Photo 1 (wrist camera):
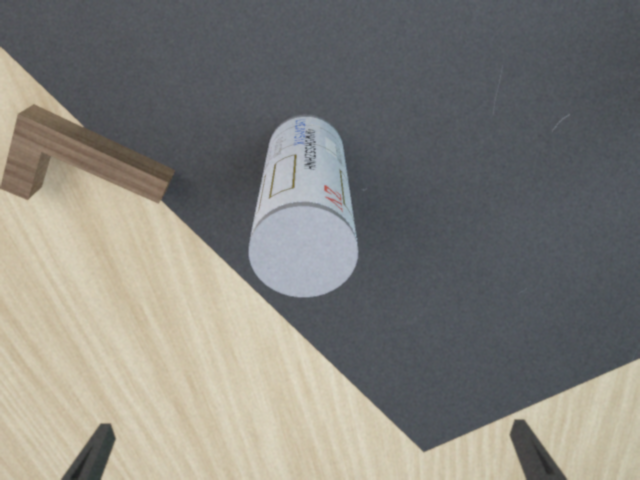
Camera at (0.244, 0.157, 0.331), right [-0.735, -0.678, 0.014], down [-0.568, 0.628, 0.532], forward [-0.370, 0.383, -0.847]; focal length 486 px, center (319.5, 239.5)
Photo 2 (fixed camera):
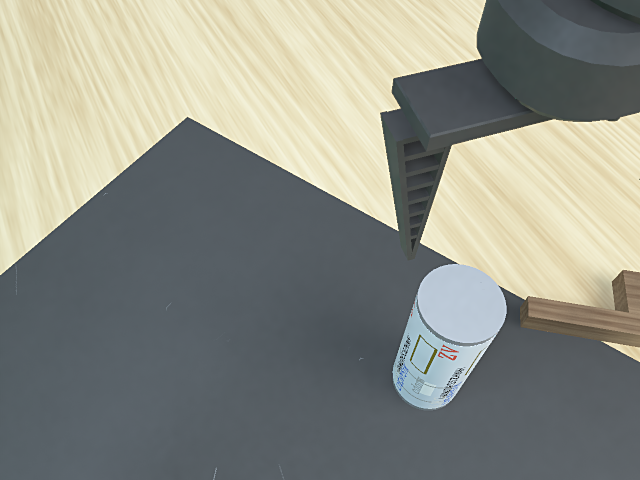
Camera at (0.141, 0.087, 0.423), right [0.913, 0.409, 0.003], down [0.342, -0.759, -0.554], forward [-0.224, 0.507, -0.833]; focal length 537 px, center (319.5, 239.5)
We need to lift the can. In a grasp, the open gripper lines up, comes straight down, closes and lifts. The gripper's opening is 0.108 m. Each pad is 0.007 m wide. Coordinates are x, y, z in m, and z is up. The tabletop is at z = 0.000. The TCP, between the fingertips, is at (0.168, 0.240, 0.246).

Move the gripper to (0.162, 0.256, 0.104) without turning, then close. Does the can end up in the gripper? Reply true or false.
true

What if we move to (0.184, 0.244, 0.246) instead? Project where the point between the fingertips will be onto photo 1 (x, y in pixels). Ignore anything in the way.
(260, 408)

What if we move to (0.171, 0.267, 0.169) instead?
(264, 300)

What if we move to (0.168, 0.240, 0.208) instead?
(313, 331)

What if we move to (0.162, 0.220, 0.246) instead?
(381, 400)

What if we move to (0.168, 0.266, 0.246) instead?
(254, 471)

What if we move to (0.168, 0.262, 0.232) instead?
(266, 423)
